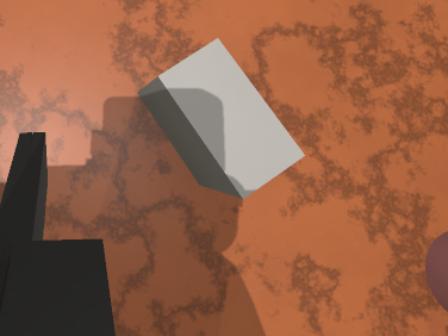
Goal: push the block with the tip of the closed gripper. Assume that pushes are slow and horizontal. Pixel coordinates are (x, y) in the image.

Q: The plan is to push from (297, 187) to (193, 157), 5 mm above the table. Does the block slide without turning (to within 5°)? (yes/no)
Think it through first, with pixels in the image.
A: In the image, it goes mostly left.
The center of mass is at (207, 119). Projected to the push's height, it's at (193, 121).
The push's line passes below the center of mass.
Pushing left, below the center of mass, turns it clockwise.
Answer: no
